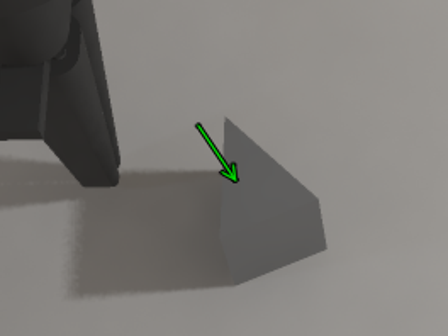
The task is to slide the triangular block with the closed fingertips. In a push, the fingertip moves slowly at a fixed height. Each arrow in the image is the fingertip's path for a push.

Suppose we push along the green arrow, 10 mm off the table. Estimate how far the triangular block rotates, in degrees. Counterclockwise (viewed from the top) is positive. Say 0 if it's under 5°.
-23
